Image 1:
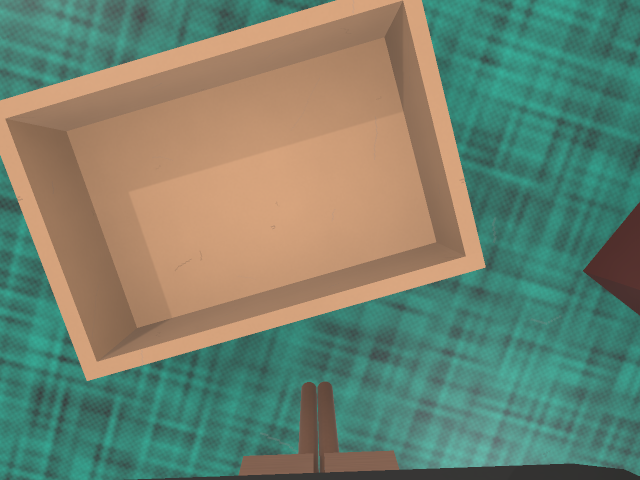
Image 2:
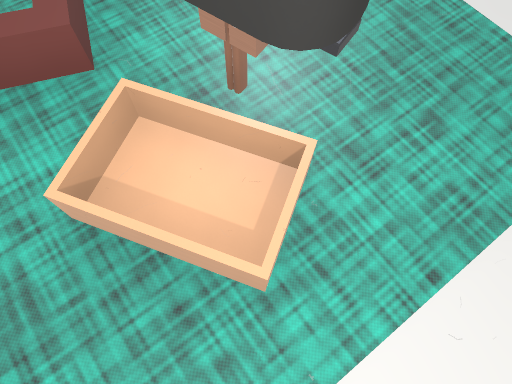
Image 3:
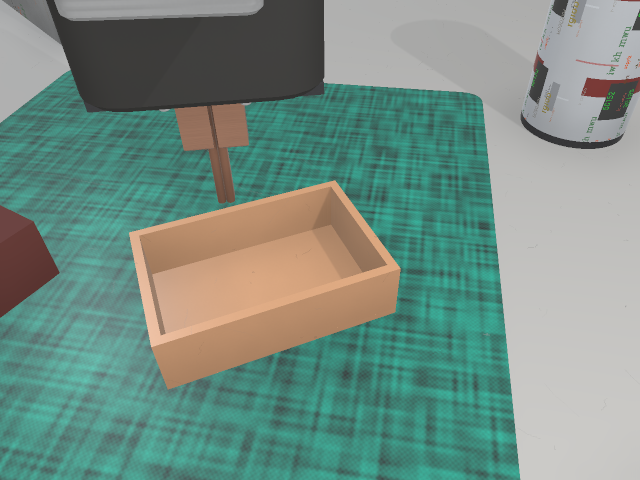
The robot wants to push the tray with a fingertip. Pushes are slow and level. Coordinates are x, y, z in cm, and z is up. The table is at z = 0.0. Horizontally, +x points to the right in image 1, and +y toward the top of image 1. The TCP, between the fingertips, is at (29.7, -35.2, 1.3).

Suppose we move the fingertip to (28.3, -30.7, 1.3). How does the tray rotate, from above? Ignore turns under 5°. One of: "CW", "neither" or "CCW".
neither

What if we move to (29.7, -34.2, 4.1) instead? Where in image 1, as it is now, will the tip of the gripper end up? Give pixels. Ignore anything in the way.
(318, 415)
